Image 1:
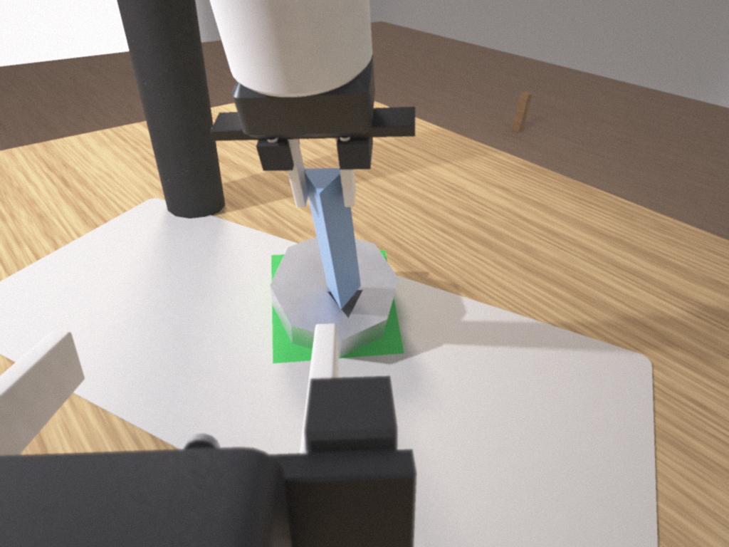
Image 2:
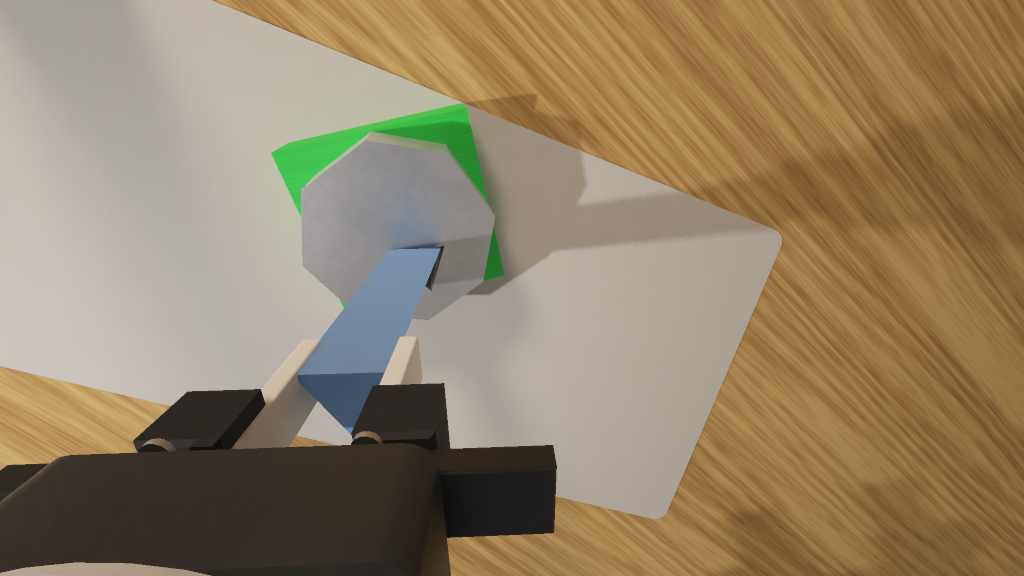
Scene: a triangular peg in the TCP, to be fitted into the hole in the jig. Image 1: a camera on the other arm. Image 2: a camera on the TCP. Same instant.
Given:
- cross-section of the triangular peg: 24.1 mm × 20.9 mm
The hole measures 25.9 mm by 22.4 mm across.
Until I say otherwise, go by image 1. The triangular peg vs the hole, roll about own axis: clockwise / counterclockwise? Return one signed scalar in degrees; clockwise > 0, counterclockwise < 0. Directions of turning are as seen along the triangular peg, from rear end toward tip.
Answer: 11
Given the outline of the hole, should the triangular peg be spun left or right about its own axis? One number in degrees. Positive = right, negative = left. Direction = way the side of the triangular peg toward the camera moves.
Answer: 11
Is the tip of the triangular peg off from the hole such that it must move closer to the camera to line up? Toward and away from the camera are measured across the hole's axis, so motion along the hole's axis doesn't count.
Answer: yes
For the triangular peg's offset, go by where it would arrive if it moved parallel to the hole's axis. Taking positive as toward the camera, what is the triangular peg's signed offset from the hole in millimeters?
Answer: -3 mm
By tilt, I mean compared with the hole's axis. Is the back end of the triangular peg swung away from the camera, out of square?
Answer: Yes
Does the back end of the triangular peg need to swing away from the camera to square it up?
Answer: No
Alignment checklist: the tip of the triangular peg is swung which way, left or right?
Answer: right
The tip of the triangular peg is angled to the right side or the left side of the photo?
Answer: It is angled to the right side.
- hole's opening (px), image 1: (346, 299)
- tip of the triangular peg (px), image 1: (343, 293)
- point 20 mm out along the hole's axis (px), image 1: (348, 284)
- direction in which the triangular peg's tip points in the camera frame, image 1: [0.07, 0.64, 0.77]
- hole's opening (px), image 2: (423, 265)
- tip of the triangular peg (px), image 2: (416, 262)
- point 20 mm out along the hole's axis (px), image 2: (423, 283)
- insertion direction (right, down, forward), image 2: [-0.21, -0.46, 0.86]
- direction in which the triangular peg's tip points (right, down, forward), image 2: [-0.04, -0.39, 0.92]
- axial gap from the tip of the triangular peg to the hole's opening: 3 mm
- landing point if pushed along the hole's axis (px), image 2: (416, 260)
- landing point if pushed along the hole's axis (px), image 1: (342, 295)
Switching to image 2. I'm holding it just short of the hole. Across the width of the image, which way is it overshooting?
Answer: To the left.
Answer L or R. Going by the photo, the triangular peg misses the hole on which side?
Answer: L
